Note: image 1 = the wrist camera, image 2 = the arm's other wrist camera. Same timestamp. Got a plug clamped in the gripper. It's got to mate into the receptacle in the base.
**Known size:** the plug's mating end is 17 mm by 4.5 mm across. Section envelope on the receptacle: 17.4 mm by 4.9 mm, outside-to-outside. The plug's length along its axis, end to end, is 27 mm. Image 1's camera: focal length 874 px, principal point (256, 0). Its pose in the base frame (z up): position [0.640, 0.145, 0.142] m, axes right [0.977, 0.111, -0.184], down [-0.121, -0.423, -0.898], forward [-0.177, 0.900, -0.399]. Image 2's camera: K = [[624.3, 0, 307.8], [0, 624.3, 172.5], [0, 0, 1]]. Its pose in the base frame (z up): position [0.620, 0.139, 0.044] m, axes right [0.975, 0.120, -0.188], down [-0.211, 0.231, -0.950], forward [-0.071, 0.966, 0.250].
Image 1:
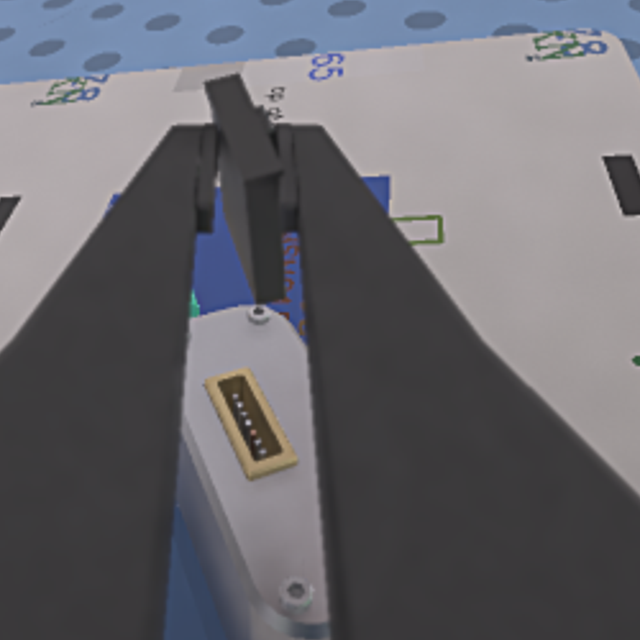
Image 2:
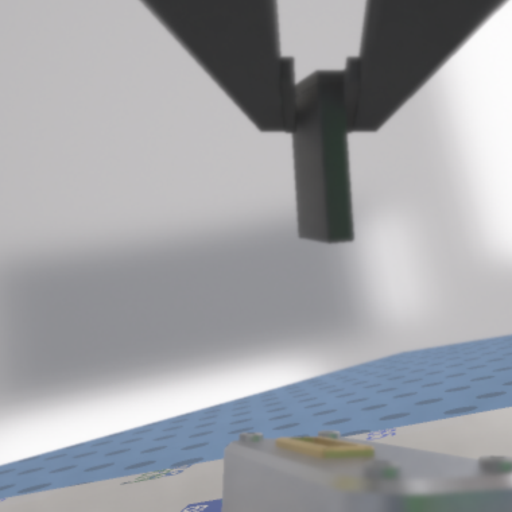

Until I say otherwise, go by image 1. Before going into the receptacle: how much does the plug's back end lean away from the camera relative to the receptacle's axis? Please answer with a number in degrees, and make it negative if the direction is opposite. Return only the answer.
-17
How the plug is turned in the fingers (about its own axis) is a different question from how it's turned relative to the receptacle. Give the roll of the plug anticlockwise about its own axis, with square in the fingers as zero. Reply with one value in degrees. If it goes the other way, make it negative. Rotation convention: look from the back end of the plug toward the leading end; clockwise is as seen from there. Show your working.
Across its leading end, its midline runs from (239, 259) to (268, 250)
Square in the fingers, that would run from (238, 255) to (269, 254)
So it's rolled about 17° anticlockwise
Final answer: 17
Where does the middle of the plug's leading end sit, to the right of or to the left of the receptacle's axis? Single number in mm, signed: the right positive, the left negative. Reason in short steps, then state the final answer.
Leading end at (253, 255), receptacle at (248, 415)
Gap along the axis ≈ 31.3 mm
Pushed straight in, it lands at (253, 423)
Its miss has a component of 4.7 px to the right
Scale that way ≈ 6.34 px/mm
Offset = 4.7 / 6.34 = 0.7 mm
Final answer: 0.7
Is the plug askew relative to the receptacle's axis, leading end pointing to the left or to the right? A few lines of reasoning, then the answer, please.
Leading end at (253, 255)
20 mm back along its center line: (244, 159)
If it were straight, that would be at (254, 131)
The difference has a component of 9.4 px to the left
At about 7.46 px/mm, that's 9.4 / 7.46 = 1.3 mm
Its back end leans asin(1.3 / 20) = 4° that way, so its leading end points to the right
Final answer: right
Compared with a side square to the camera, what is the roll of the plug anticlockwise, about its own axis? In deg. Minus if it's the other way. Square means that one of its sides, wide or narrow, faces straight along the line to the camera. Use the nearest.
13
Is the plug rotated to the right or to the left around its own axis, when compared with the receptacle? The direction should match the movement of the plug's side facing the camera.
left
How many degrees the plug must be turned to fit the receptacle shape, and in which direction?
5° counterclockwise
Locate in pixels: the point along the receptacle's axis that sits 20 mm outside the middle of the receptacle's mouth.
(248, 311)
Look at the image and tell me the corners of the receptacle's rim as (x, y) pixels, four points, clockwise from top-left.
(215, 381), (243, 373), (284, 452), (254, 462)
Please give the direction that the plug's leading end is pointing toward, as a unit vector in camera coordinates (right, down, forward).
[0.06, 0.80, 0.60]
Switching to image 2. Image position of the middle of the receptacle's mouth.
(321, 441)
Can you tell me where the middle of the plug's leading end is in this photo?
(324, 239)
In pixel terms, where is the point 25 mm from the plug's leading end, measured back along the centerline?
(314, 91)
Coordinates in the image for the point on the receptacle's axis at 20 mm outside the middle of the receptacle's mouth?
(320, 309)
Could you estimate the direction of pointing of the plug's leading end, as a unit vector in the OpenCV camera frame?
[0.06, 1.00, -0.03]
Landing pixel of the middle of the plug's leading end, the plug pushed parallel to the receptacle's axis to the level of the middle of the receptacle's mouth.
(326, 442)
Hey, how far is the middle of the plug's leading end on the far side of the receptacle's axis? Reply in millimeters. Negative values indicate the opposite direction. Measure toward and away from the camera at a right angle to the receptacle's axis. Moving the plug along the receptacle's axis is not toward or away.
-1.6
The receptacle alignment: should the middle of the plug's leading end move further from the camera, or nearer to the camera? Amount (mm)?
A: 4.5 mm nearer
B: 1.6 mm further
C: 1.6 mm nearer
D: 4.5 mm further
B
